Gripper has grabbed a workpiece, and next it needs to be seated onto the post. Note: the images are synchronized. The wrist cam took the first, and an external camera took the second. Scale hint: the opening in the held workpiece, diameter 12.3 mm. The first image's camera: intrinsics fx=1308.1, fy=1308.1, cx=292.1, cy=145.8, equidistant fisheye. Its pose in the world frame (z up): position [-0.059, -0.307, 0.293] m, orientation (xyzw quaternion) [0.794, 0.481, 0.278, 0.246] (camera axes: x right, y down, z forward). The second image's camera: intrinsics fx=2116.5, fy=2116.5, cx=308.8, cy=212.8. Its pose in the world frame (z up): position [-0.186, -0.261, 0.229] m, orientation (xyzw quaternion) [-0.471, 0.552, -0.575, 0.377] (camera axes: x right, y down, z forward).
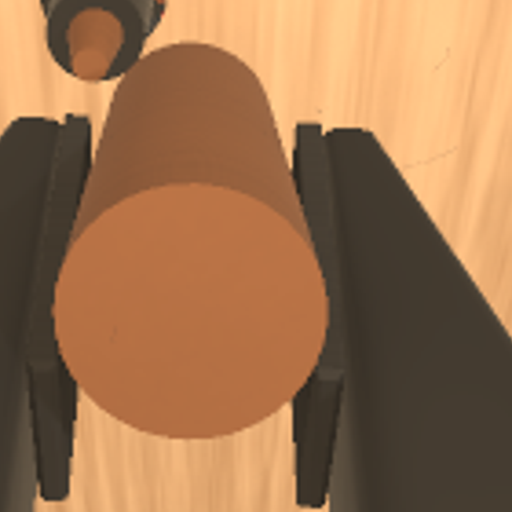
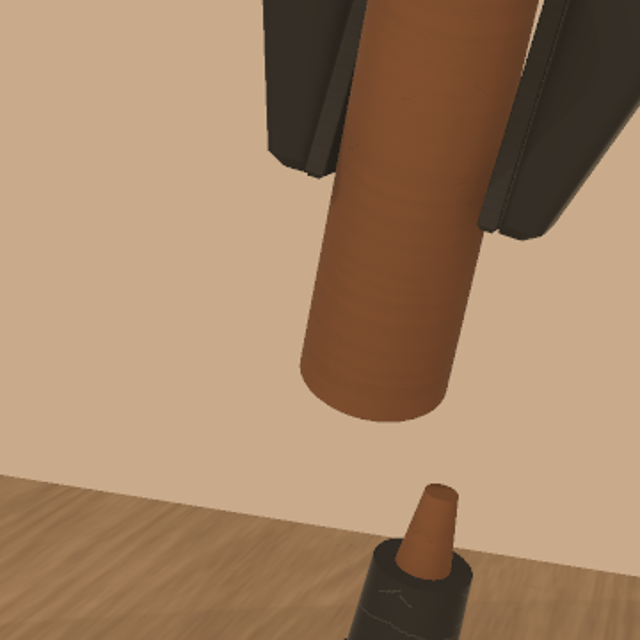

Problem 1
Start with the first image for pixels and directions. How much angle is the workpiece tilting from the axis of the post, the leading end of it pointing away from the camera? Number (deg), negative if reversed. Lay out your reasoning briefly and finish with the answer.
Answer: If it were straight, the workpiece would be seen about 24° from end-on
It's seen about 12° from end-on
Its tail end leans 24 - 12 = 12° towards the camera, so its leading end points away from the camera
So: 12

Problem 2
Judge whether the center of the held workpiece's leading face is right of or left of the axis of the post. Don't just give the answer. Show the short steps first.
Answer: Leading end at [189, 122], post at [89, 65]
Gap along the axis ≈ 9.3 mm
Pushed straight on, it lands at [189, 84]
Its miss has a component of 101.2 px right
Scale that way ≈ 10.02 px/mm
Offset = 101.2 / 10.02 = 10.1 mm
So: Right

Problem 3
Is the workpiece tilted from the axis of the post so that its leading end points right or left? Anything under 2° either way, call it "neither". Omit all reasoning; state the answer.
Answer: neither

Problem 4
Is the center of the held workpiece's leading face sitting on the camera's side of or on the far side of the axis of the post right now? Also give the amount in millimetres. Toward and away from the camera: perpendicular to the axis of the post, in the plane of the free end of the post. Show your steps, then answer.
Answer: The first image: leading end at [189, 122], post at [89, 65]
The second image: leading end at [373, 376], post at [441, 492]
Let g be the gap along the axis, d the offset away from the first image's camera, and s the offset to the right in the first image
s ≈ 10.1 mm
In the first image it looks 3.6 mm out along the axis: 0.38 g + 0.92 d - 0.09 s = 3.6
In the second image it looks 9.5 mm out along the axis: 0.89 g + 0.45 d + 0.08 s = 9.5
Solving: g = 9.2 mm, d = 1.1 mm
So: Far side, 1.1 mm
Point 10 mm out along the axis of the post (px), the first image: [82, 105]
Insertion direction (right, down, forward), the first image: [-0.07, -0.43, 0.90]
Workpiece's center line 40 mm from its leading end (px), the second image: [445, 35]
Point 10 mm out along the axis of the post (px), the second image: [464, 406]
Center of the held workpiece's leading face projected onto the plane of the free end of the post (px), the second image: [353, 455]

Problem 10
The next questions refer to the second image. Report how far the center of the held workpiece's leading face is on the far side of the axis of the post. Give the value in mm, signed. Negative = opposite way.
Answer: 3.0

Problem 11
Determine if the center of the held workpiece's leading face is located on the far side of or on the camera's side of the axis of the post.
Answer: Far side
